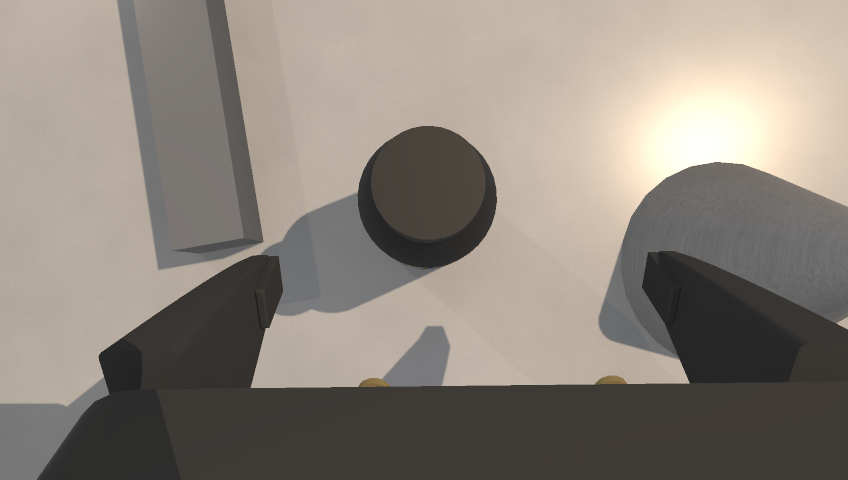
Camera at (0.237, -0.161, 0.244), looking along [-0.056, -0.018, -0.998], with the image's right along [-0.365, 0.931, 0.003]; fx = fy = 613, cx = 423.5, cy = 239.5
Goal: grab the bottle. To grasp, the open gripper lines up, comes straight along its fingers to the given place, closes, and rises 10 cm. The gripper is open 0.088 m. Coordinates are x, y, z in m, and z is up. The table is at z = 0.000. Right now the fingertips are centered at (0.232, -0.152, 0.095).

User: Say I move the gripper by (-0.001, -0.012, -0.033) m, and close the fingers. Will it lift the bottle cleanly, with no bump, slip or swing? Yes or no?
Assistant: No
